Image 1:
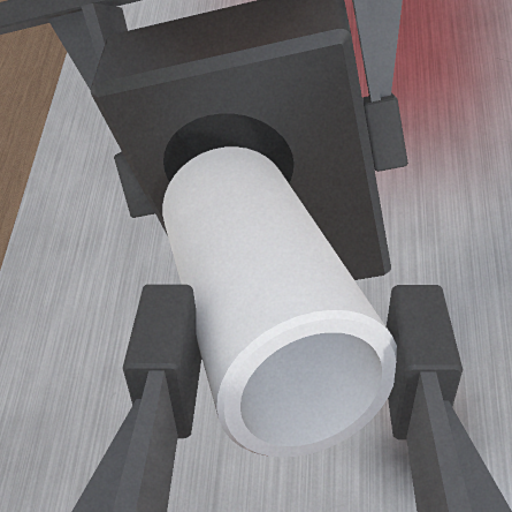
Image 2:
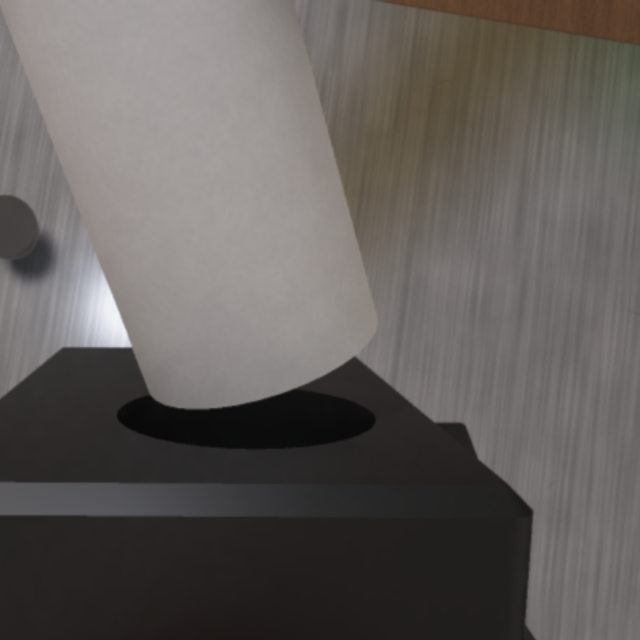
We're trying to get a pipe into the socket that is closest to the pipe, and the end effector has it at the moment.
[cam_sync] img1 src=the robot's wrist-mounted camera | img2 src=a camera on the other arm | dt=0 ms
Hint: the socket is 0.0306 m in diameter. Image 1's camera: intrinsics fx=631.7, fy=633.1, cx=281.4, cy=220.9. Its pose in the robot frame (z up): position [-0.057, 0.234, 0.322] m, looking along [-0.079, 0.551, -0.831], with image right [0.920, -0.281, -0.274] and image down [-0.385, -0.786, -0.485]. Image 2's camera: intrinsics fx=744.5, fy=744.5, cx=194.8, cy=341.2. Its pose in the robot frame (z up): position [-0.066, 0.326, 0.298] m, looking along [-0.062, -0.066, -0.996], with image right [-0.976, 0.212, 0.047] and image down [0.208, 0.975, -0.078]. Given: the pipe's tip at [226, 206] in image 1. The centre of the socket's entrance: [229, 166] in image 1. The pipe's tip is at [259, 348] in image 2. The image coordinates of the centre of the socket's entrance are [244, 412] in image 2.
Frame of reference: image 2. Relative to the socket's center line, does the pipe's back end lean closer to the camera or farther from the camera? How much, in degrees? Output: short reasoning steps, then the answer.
If it were straight, the pipe would be seen about 81° from end-on
It's seen about 69° from end-on
Its back end leans 81 - 69 = 12° closer to the camera, so its leading end points farther from the camera
Answer: closer, 12 degrees
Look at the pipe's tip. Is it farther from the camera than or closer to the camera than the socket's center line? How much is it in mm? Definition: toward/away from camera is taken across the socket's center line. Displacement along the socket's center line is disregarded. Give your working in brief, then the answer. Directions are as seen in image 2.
Image 2: leading end at [259, 348], socket at [244, 412]
Image 1: leading end at [226, 206], socket at [229, 166]
Let g be the gap along the axis, d the offset away from image 2's camera, and s the offset to the right in image 2
s ≈ 1.7 mm
In image 2 it looks 8.0 mm out along the axis: 0.97 g + 0.24 d = 8.0
In image 1 it looks 9.2 mm out along the axis: 0.66 g + 0.73 d + 0.2 s = 9.2
Solving: g = 6.8 mm, d = 6.0 mm
Answer: farther, 6.0 mm
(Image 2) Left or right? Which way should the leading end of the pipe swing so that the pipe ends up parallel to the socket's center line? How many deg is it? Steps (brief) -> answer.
Leading end at [259, 348]
30 mm back along its center line: [183, 113]
If it were straight, that would be at [263, 102]
The difference has a component of 78.0 px left
At about 8.55 px/mm, that's 78.0 / 8.55 = 9.1 mm
Its back end leans asin(9.1 / 30) = 18° that way, so its leading end points right
Answer: left, 18 degrees
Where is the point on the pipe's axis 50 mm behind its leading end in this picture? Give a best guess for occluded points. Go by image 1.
[290, 343]
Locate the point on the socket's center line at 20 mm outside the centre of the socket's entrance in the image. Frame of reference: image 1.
[225, 228]
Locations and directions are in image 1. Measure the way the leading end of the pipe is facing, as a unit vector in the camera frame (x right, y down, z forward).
[-0.29, -0.49, 0.83]
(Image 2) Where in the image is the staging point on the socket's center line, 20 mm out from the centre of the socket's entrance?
[246, 243]
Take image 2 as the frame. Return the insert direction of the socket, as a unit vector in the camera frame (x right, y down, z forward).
[0.00, 0.99, 0.15]
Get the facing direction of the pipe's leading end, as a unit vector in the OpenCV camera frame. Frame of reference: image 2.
[0.32, 0.89, 0.32]
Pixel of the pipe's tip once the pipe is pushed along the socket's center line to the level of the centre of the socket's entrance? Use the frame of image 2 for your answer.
[258, 401]
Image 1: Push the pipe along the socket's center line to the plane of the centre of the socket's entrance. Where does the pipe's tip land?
[227, 186]
